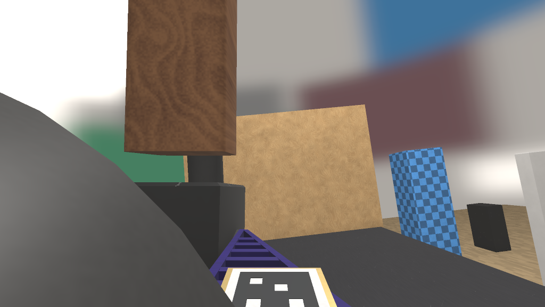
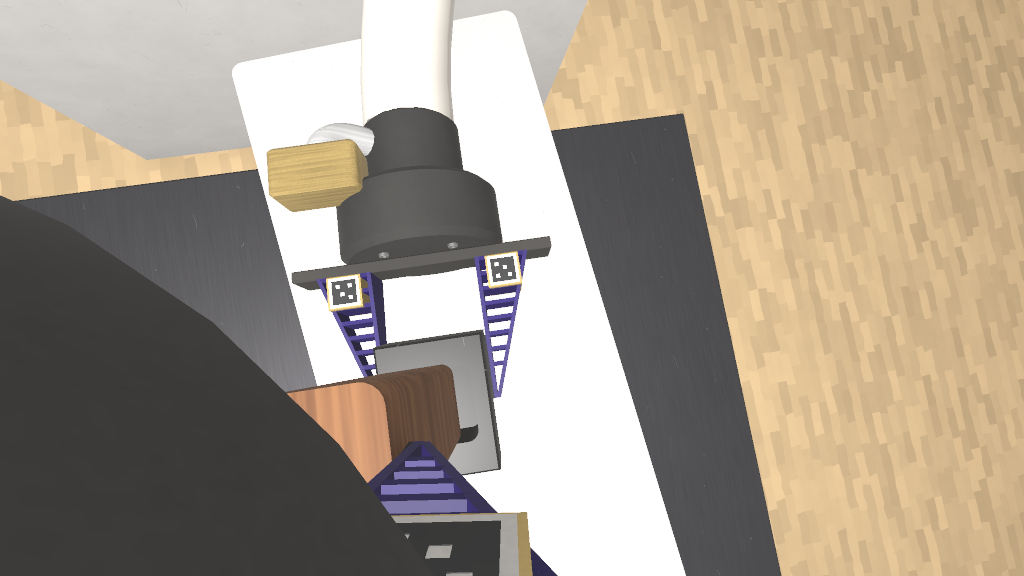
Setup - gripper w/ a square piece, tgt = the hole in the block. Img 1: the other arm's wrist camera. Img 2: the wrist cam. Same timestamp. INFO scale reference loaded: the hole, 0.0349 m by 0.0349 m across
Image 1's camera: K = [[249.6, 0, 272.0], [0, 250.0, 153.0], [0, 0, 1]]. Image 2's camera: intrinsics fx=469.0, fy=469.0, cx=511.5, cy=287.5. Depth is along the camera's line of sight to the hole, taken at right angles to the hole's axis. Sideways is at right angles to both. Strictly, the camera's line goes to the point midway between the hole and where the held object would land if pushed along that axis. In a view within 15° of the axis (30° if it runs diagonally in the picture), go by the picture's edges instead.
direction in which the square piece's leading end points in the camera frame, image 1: [0.00, 1.00, -0.05]

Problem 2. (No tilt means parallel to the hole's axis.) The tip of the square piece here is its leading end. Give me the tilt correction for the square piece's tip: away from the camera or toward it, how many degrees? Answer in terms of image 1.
Toward the camera, 5°

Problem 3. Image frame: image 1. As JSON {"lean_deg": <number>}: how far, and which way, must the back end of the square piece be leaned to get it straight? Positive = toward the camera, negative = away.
{"lean_deg": -5}
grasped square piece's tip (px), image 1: x=188, y=153

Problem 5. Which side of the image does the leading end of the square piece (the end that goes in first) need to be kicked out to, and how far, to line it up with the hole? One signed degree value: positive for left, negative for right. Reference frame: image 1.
2°

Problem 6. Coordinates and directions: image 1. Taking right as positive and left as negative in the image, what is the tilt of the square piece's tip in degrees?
2°
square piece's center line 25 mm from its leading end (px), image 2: x=405, y=416
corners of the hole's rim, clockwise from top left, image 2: x=393, y=375, x=469, y=364, x=480, y=440, x=404, y=452

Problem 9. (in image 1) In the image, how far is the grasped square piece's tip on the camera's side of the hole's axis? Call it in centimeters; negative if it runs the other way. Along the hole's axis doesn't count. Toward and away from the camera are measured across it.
0.52

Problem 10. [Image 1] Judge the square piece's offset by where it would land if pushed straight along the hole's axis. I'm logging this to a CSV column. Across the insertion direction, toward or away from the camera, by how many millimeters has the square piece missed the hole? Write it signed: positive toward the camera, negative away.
5.2

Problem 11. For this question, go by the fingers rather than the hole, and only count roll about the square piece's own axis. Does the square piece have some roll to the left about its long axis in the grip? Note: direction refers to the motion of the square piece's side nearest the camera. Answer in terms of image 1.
no
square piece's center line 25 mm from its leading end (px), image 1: x=189, y=91
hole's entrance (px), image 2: x=436, y=407
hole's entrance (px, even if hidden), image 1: x=172, y=184
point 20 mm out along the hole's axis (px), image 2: x=430, y=418
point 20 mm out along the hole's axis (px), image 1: x=175, y=135

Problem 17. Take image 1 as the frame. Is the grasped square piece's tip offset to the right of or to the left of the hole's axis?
right
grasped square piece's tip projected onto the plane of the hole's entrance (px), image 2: x=421, y=403
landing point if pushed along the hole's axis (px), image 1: x=186, y=184
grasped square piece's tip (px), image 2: x=417, y=408

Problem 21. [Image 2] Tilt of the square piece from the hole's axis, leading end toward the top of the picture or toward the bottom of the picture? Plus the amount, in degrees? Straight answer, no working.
down, 5°

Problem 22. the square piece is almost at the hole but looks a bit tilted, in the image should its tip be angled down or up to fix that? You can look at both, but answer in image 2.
its tip should be angled up.
